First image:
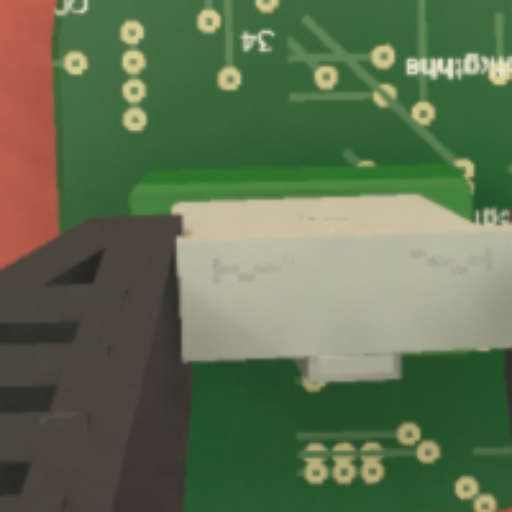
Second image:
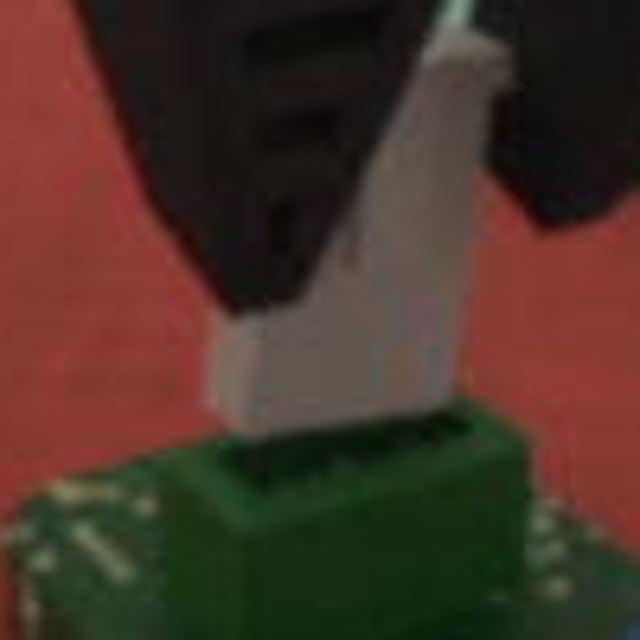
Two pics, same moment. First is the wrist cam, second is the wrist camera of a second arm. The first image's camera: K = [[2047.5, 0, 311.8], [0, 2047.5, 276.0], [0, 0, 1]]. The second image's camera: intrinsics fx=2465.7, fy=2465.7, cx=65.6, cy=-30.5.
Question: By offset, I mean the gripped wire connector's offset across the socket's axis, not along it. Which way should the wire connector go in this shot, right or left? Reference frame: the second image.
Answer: It should go right.

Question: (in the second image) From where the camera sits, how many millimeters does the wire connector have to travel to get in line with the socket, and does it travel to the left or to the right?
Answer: 1.0 mm, to the right

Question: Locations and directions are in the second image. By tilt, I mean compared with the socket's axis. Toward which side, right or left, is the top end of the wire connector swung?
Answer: right

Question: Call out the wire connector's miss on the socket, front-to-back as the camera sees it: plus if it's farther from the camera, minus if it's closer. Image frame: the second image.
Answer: +1.3 mm

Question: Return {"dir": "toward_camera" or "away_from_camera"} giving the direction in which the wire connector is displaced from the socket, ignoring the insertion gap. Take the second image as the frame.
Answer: {"dir": "away_from_camera"}

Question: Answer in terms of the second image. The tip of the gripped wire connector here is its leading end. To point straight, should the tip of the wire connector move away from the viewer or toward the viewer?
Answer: away

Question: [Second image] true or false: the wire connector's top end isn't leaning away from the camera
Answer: false
